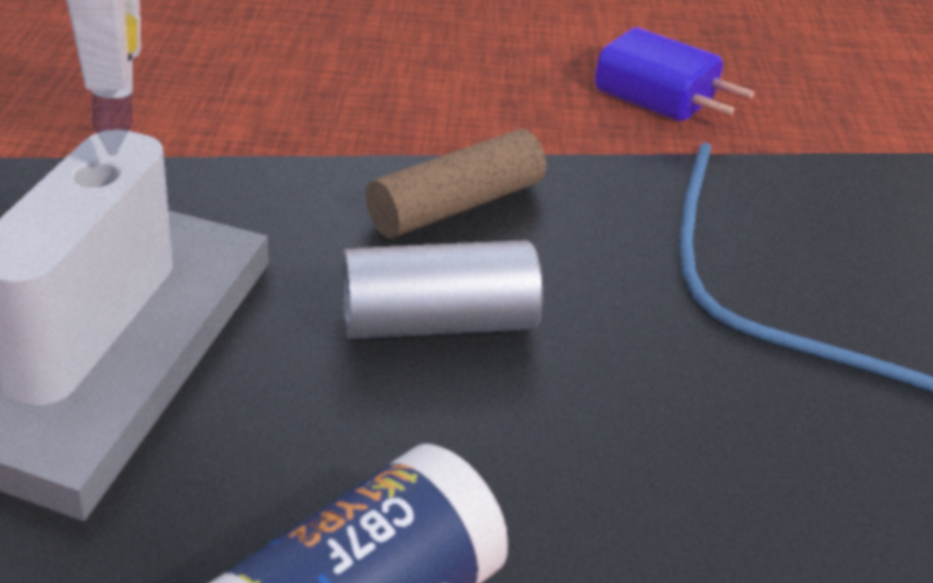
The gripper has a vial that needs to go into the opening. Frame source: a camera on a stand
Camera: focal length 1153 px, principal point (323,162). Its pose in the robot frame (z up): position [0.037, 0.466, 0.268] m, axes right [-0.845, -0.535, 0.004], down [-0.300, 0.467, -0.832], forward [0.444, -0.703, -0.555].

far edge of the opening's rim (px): (94,161)
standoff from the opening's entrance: 8 mm
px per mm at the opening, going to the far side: 1.7

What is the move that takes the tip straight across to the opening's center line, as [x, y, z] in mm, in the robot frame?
[5.4, 2.7, 0.0]

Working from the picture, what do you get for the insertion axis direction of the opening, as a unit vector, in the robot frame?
[0.00, 0.00, -1.00]
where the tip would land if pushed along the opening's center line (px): (114,174)
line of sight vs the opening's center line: 56°

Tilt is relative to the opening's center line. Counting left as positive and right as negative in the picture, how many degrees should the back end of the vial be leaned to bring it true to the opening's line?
6°

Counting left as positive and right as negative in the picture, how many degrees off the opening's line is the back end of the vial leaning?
-6°

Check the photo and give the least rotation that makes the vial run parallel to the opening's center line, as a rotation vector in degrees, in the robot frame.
[-9, 0, 0]

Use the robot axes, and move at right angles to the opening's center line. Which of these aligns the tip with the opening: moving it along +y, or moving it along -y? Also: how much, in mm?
+y, 3 mm
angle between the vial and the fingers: 9°
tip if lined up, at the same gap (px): (93,152)
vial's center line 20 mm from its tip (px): (112,94)

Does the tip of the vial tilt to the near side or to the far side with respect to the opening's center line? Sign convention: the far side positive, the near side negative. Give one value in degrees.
-7
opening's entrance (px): (96,173)
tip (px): (112,153)

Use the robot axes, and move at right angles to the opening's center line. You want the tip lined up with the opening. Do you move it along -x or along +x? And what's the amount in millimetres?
+x, 5 mm
